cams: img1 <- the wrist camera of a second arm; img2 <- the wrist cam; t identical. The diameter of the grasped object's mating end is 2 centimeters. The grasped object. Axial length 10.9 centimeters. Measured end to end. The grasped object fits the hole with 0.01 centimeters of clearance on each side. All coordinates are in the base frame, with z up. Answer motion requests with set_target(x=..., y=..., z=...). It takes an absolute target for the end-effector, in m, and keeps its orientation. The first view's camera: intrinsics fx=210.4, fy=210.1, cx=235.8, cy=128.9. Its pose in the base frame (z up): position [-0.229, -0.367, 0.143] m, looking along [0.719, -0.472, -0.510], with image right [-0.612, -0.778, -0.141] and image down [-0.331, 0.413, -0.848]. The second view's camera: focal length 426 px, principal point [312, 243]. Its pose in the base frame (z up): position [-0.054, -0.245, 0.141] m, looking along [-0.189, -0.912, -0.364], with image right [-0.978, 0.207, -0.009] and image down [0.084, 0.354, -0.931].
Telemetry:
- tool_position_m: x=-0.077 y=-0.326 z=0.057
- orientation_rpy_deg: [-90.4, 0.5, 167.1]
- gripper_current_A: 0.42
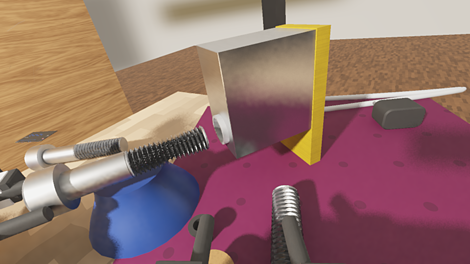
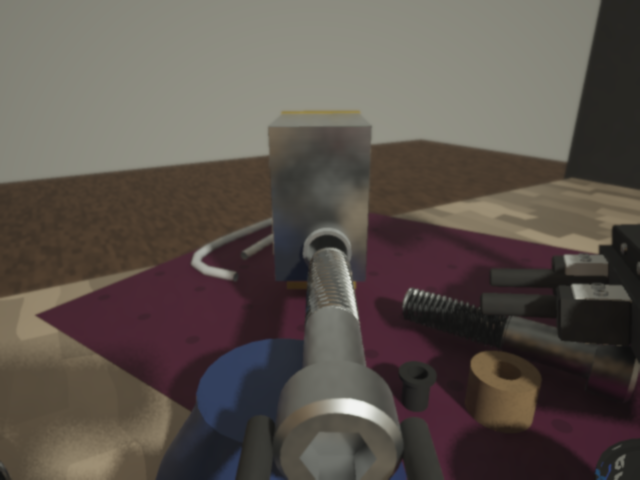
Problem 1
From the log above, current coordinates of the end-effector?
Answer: x=-0.077 y=-0.326 z=0.057
